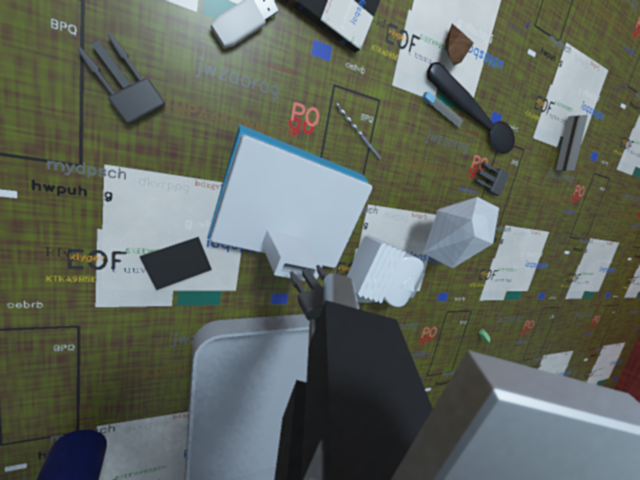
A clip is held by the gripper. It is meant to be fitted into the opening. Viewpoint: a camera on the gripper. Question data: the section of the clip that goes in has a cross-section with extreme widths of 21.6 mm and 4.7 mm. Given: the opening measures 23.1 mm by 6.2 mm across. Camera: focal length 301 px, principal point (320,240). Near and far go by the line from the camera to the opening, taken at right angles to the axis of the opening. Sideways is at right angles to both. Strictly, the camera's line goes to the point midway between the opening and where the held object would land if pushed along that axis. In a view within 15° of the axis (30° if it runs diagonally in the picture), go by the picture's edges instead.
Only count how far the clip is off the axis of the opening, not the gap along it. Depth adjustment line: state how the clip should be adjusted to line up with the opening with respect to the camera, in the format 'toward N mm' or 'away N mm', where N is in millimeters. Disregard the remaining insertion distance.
away 2.1 mm
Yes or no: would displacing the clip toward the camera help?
No
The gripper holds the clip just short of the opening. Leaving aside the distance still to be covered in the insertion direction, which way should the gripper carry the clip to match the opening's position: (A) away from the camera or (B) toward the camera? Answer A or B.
A
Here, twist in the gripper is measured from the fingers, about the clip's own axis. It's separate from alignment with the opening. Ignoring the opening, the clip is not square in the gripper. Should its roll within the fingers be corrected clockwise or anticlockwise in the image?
Clockwise
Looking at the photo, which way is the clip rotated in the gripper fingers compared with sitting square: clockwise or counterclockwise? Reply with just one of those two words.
counterclockwise
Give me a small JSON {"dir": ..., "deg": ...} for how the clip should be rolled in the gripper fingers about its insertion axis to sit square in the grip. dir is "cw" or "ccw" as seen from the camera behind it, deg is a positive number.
{"dir": "cw", "deg": 22}
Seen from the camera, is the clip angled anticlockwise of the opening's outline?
Yes
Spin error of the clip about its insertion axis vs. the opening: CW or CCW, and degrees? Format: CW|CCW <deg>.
CCW 27
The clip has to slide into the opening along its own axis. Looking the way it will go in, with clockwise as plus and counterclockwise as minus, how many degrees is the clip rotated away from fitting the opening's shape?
-27°
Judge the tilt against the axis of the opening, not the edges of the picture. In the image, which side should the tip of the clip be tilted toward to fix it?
Right
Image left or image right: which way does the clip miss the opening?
Image right
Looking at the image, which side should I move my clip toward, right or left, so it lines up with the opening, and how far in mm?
Left, 2.9 mm
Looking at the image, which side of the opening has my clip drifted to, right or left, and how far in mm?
Right, 2.9 mm
